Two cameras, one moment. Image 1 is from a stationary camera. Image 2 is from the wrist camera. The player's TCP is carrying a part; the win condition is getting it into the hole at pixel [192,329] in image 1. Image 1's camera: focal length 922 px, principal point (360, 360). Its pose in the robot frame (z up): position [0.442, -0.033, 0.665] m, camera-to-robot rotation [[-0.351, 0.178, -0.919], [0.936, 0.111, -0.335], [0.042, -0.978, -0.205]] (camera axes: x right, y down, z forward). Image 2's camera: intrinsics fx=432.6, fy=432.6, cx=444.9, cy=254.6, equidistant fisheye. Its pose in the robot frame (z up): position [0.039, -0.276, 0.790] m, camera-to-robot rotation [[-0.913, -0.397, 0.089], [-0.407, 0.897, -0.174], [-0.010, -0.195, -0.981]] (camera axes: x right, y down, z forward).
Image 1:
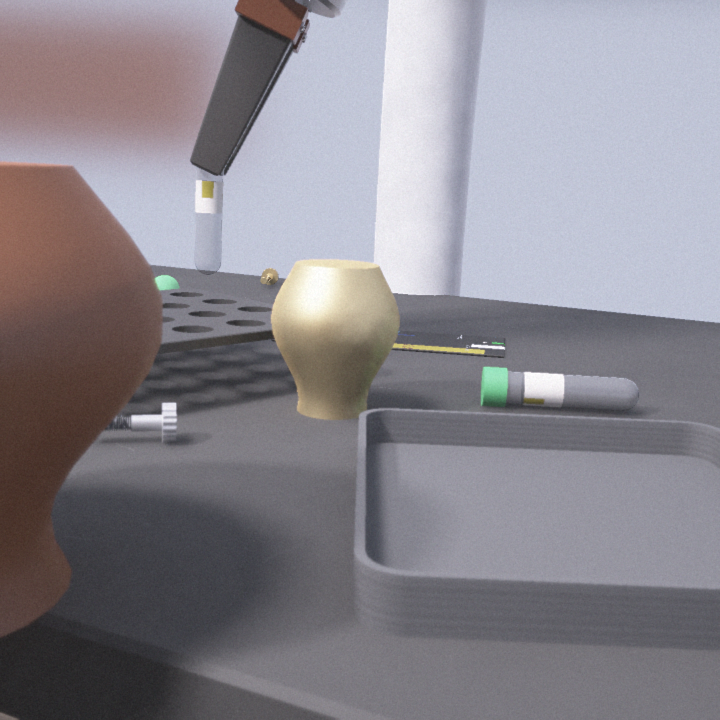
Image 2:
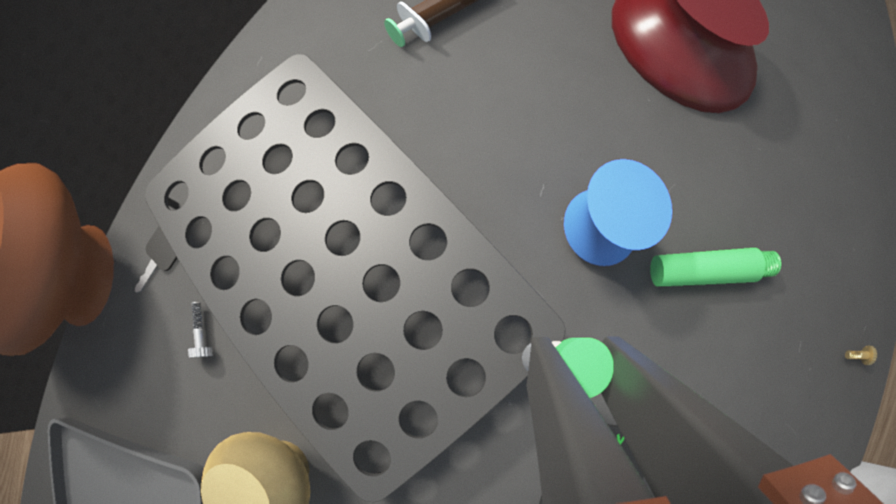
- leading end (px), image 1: (207, 274)
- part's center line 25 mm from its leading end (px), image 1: (208, 228)
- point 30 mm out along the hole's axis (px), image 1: (193, 259)
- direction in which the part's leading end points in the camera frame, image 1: [-0.05, 0.98, 0.19]
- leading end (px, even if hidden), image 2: (535, 357)
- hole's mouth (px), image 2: (290, 363)
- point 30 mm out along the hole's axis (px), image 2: (265, 366)
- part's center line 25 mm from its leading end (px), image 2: (549, 360)
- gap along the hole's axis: 10.2 mm
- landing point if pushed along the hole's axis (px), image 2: (531, 356)
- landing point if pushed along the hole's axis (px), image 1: (207, 293)

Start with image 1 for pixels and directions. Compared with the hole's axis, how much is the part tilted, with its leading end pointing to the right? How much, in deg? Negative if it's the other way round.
-1

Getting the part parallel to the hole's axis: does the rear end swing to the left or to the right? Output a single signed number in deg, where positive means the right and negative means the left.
-1

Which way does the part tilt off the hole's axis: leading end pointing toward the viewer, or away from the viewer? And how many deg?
toward, 1°

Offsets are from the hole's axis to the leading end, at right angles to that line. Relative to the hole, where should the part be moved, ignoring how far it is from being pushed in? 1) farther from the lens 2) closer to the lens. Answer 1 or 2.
2

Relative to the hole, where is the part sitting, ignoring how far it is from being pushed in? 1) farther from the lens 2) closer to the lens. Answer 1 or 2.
1

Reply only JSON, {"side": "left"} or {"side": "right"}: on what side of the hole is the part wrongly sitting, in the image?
{"side": "right"}

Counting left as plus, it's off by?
-6.9 mm

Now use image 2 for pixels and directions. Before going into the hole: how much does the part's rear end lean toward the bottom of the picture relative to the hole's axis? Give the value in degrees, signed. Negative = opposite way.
+1
